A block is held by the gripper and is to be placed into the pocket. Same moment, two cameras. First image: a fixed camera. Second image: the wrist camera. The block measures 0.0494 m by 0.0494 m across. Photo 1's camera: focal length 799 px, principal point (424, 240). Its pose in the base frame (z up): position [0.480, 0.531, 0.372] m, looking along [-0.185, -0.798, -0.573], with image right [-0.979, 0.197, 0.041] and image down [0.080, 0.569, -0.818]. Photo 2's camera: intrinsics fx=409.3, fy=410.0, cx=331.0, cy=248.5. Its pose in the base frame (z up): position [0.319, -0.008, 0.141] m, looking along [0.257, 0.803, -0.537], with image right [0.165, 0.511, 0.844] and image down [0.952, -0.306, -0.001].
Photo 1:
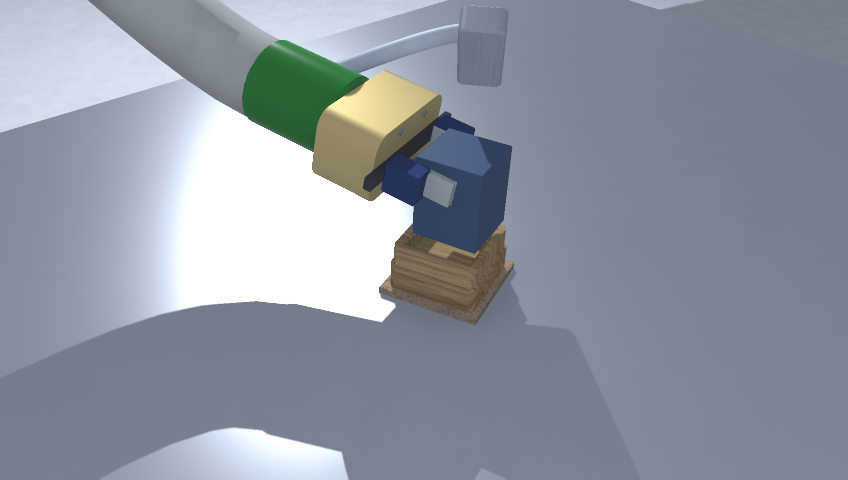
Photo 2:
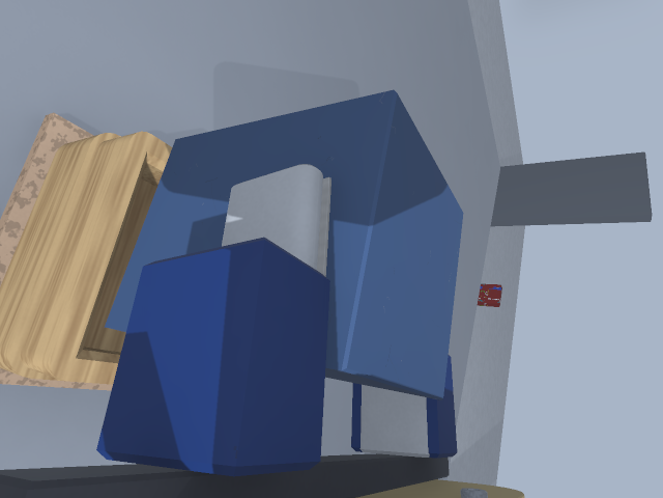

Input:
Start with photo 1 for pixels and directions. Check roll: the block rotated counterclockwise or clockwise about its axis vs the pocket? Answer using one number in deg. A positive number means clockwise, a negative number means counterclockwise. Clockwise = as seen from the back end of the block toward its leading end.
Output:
3

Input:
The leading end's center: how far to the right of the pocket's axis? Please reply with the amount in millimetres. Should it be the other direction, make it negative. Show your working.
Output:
Leading end at (458, 226), pocket at (451, 235)
Gap along the axis ≈ 8.2 mm
Pushed straight in, it lands at (457, 236)
Its miss has a component of 6.7 px right
Scale that way ≈ 1.37 px/mm
Offset = 6.7 / 1.37 = 4.9 mm
Answer: 4.9

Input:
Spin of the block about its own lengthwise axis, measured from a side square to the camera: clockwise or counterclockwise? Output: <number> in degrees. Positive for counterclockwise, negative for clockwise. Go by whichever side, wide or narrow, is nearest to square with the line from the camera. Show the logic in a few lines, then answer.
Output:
Across its leading end, its midline runs from (429, 217) to (489, 237)
Square to the camera, that would run from (425, 224) to (492, 229)
So it's rolled about 24° clockwise
Answer: -24

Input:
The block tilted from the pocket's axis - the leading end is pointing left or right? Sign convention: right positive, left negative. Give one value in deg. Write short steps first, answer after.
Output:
Leading end at (458, 226)
50 mm back along its center line: (463, 166)
If it were straight, that would be at (463, 166)
The difference has a component of 0.0 px right
At about 1.45 px/mm, that's 0.0 / 1.45 = 0.0 mm
Its back end leans asin(0.0 / 50) = 0° that way
Answer: 0
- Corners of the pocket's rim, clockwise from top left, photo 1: (434, 210), (495, 228), (469, 263), (405, 243)
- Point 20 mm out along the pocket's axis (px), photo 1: (453, 212)
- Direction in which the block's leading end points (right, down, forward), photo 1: [-0.04, 0.82, 0.57]
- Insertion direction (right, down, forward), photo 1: [-0.04, 0.82, 0.57]
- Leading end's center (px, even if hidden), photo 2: (215, 261)
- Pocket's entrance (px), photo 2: (197, 277)
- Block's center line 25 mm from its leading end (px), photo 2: (282, 263)
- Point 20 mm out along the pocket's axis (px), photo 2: (246, 279)
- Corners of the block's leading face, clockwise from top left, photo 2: (175, 142), (284, 221), (248, 360), (106, 325)
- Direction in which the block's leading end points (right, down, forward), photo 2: [-0.84, 0.00, 0.54]
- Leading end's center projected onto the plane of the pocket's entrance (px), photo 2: (196, 261)

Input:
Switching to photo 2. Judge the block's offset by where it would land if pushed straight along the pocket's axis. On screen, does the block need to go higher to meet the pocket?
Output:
No

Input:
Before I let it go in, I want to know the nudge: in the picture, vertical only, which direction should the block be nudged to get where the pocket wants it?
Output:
Down
